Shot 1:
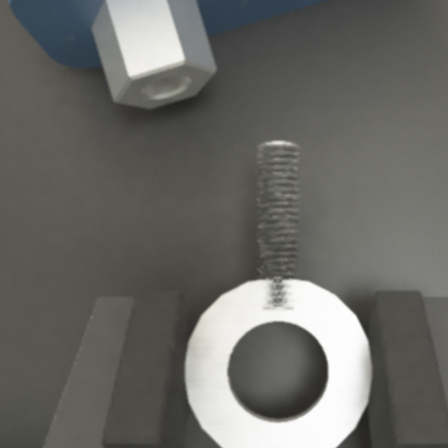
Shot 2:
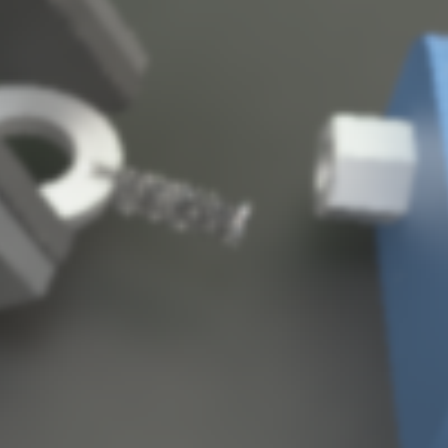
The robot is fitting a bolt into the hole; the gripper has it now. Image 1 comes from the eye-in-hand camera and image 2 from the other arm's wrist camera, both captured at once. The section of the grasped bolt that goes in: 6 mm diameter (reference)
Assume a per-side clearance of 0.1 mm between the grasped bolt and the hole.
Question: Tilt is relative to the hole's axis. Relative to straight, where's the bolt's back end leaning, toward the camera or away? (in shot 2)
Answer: It's leaning away from the camera.
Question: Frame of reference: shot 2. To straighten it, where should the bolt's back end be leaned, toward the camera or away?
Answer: It should be leaned toward the camera.
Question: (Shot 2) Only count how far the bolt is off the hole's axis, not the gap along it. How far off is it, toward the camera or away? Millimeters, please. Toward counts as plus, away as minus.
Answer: +8.5 mm
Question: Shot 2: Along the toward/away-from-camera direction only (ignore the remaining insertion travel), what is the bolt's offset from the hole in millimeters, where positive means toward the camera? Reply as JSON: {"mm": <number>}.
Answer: {"mm": 8.5}
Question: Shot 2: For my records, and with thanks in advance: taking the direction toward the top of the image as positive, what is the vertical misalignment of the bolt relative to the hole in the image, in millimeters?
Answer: -9.1 mm
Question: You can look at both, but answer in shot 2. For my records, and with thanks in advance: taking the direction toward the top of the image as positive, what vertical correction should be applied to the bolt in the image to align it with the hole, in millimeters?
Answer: +9.1 mm
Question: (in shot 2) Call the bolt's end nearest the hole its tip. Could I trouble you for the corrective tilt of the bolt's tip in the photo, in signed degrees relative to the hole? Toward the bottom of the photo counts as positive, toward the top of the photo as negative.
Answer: -11°
